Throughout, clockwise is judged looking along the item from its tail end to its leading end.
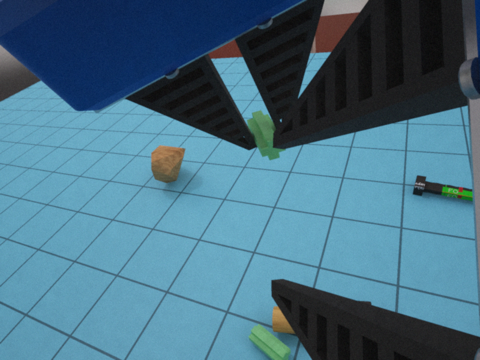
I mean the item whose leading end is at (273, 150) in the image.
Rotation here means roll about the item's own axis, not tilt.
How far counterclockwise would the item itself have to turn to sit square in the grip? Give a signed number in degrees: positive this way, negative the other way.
-15
